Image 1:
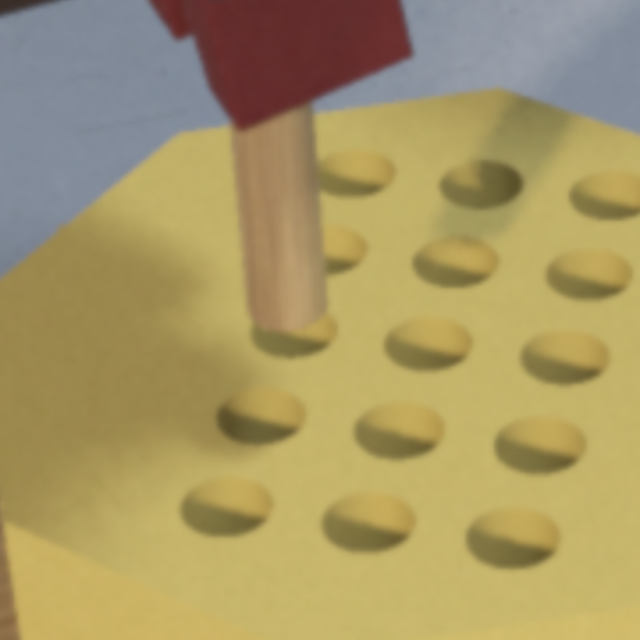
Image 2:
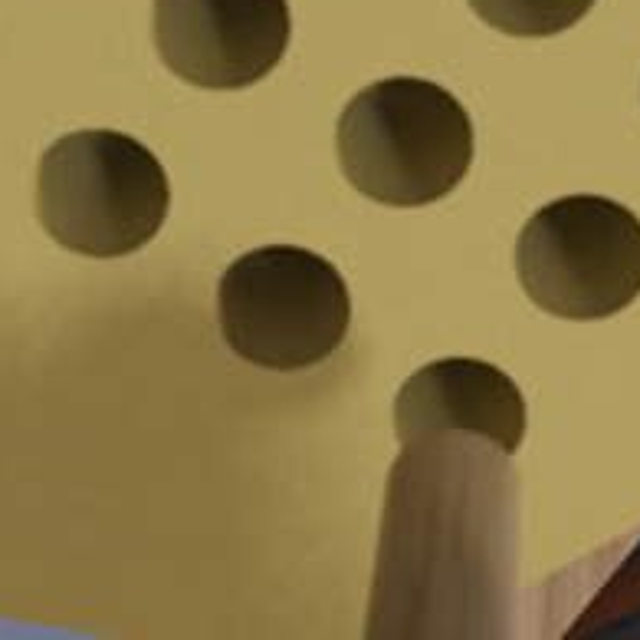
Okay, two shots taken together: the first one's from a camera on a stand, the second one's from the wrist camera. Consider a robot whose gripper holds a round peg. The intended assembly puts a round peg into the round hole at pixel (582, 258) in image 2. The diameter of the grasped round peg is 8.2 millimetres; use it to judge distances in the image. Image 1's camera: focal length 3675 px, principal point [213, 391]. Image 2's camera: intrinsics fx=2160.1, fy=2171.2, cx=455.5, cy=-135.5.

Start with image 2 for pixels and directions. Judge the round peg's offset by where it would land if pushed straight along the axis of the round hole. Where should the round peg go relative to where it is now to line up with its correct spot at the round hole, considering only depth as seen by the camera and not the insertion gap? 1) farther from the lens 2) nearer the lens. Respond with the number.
2
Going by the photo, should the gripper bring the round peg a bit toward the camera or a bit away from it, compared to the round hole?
A bit toward the camera, 3.3 mm.
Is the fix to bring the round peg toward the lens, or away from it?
Toward the lens, 3.3 mm.
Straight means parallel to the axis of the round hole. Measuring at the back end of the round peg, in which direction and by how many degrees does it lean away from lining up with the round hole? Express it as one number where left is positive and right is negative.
+3°
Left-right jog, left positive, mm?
-9.1 mm
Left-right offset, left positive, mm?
9.1 mm
